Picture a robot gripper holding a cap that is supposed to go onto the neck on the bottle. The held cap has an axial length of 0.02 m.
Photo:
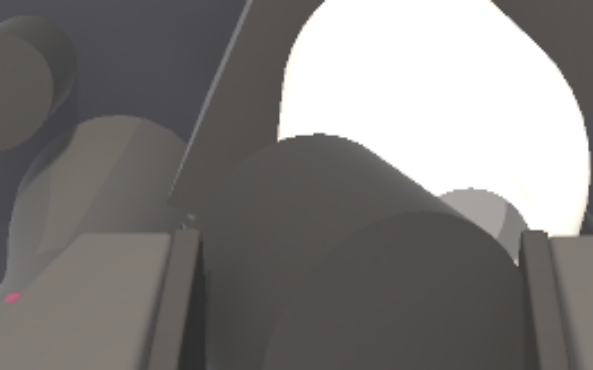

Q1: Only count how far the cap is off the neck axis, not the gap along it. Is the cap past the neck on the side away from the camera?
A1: No
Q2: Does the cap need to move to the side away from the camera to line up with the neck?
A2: Yes
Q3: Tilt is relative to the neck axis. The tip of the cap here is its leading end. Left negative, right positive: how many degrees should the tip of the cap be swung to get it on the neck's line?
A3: 19.1°
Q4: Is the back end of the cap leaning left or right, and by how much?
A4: Right, 19.1°
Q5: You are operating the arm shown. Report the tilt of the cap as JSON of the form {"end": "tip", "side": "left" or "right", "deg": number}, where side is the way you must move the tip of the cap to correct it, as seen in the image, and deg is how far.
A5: {"end": "tip", "side": "right", "deg": 19.1}
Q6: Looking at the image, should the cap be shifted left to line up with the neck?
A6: No
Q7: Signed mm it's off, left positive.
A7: 13.7 mm
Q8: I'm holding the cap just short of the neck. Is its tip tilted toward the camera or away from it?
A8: Toward the camera.
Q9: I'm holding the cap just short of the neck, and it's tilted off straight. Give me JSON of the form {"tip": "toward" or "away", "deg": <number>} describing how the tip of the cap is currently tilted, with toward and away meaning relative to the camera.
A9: {"tip": "toward", "deg": 4.1}
